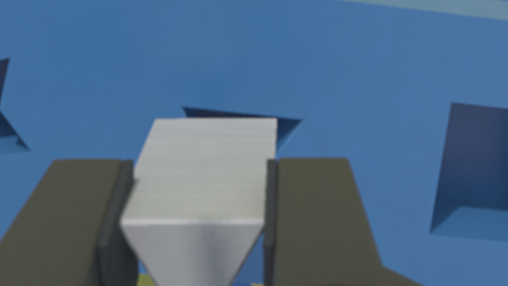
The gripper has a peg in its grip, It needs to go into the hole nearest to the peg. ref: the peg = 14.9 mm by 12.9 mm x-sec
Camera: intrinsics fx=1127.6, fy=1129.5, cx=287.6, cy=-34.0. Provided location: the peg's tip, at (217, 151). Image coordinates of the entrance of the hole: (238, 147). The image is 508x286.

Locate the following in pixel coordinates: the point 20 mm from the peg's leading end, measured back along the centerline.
(204, 209)
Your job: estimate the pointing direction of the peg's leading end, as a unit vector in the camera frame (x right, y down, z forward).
[0.00, -0.15, 0.99]
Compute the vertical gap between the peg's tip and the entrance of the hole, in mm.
13
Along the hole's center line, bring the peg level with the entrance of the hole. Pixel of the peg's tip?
(213, 120)
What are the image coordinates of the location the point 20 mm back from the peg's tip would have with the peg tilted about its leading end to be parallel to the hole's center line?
(224, 212)
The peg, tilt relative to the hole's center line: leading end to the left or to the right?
right
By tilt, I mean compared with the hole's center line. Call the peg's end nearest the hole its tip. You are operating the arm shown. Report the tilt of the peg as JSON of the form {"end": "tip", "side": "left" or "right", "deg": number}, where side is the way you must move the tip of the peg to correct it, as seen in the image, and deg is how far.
{"end": "tip", "side": "left", "deg": 6}
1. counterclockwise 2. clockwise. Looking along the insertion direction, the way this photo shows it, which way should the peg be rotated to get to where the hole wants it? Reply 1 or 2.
2
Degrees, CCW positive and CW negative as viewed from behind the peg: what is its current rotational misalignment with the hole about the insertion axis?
9°
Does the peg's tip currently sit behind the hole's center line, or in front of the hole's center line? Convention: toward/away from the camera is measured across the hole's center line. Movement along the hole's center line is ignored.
in front
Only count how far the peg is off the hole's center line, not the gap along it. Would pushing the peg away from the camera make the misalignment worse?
No
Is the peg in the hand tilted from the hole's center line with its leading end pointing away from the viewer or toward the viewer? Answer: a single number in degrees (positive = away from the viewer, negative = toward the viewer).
+2
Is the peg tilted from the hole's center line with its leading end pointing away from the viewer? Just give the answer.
yes
